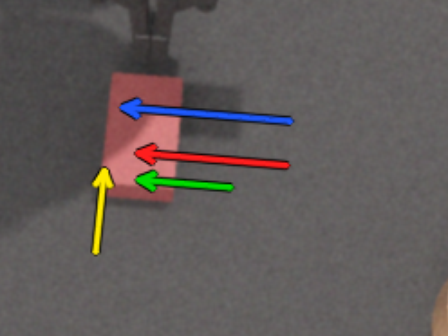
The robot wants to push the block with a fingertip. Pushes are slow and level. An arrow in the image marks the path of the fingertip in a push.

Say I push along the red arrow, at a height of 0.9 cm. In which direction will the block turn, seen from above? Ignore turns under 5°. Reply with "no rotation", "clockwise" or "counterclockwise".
clockwise
